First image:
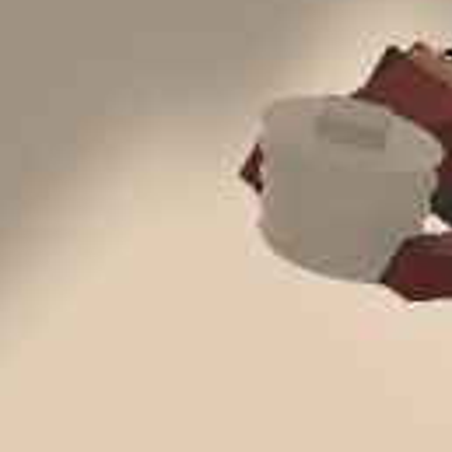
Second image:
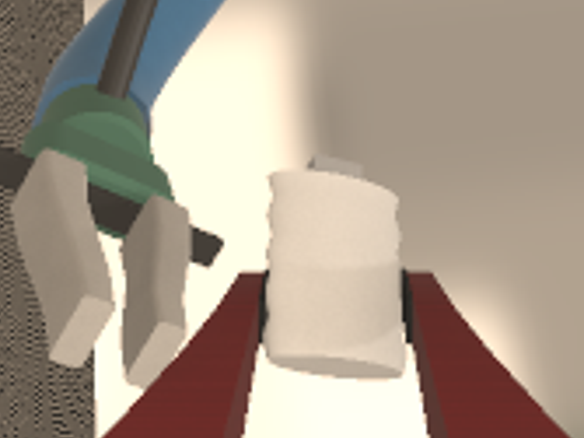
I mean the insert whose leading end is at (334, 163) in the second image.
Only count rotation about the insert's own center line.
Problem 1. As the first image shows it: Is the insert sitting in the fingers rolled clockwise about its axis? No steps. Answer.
No

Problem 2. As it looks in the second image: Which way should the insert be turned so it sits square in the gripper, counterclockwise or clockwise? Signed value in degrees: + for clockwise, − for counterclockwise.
-25

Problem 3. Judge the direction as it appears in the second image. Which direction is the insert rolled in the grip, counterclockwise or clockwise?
Clockwise
